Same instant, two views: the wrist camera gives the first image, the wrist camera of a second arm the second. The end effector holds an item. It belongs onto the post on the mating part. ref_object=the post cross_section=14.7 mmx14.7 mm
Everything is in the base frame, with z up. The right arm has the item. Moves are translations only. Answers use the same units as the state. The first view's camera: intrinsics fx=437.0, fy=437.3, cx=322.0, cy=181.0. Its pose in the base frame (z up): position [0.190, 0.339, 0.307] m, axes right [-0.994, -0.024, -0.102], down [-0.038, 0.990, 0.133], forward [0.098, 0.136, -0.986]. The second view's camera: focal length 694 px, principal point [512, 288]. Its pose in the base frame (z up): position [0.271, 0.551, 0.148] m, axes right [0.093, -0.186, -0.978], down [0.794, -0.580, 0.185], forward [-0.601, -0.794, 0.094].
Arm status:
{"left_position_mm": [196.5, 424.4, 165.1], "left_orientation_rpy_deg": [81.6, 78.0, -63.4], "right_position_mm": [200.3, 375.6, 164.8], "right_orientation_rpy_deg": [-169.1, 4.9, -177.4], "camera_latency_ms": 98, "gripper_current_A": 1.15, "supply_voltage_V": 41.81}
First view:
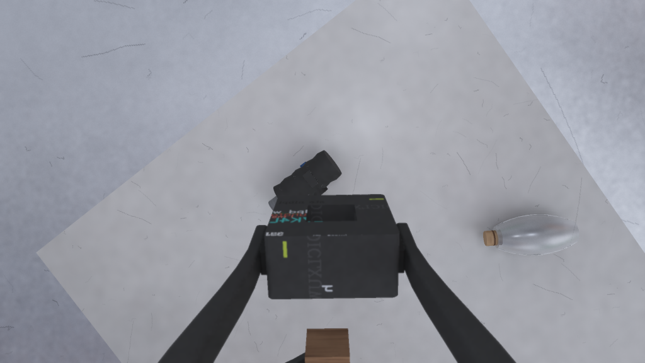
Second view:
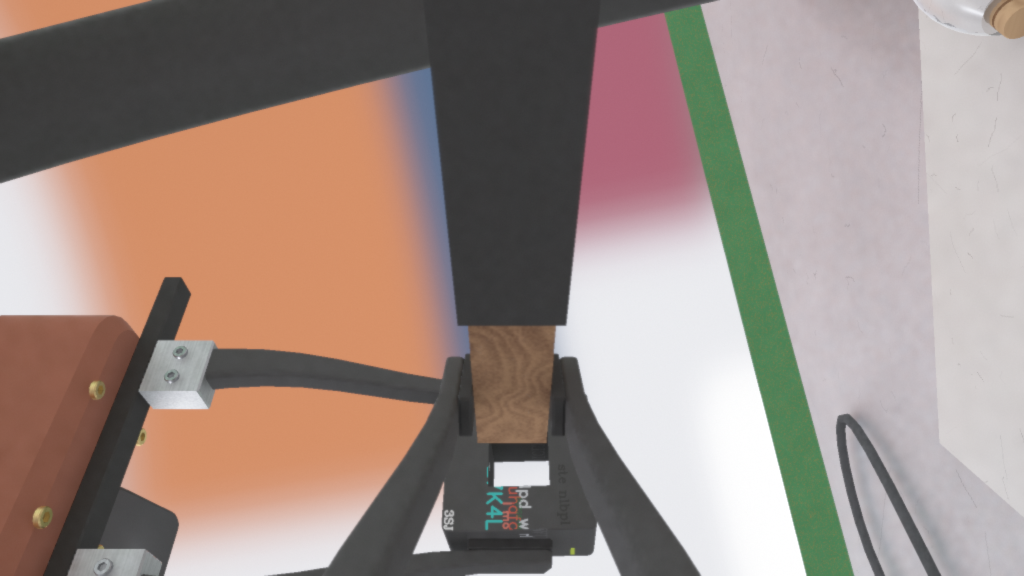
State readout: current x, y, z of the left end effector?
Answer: [196.5, 424.4, 165.1]
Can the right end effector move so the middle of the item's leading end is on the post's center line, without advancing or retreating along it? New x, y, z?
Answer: [202.3, 376.0, 166.6]
